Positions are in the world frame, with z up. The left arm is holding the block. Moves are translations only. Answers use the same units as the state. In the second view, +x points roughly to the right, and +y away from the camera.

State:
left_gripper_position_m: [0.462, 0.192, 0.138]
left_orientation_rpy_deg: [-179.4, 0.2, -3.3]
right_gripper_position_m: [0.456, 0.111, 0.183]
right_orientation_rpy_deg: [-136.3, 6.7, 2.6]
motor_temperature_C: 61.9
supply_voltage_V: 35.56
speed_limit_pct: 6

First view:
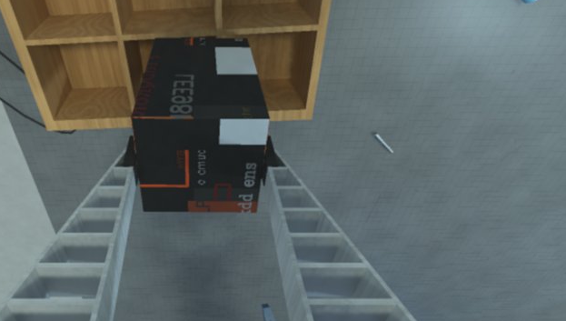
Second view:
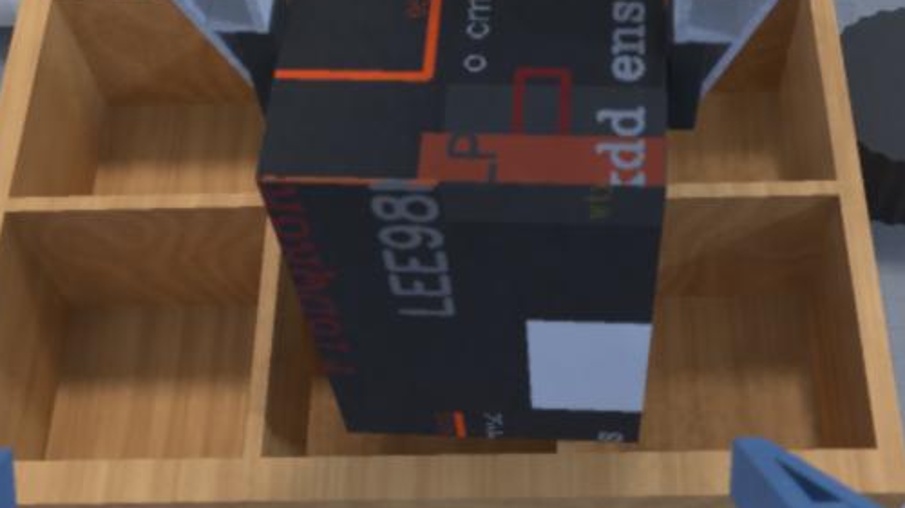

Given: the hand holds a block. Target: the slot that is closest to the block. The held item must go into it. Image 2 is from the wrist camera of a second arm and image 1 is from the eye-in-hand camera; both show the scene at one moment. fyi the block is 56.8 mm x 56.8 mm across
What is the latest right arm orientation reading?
[-136.3, 6.7, 2.6]

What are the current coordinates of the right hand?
[0.456, 0.111, 0.183]

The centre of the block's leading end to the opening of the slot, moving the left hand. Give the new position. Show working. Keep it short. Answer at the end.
Now at [0.462, 0.192, 0.138]
Move by [-0.018, -0.001, -0.003]
x: 0.462 - 0.018 = 0.444
y: 0.192 - 0.001 = 0.191
z: 0.138 - 0.003 = 0.135
So: [0.444, 0.191, 0.135]
